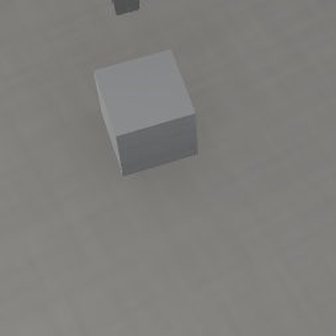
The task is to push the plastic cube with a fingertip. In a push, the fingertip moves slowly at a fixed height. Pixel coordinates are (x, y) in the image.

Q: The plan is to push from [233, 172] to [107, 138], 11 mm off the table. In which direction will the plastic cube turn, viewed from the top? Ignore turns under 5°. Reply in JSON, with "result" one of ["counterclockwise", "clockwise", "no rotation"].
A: {"result": "clockwise"}
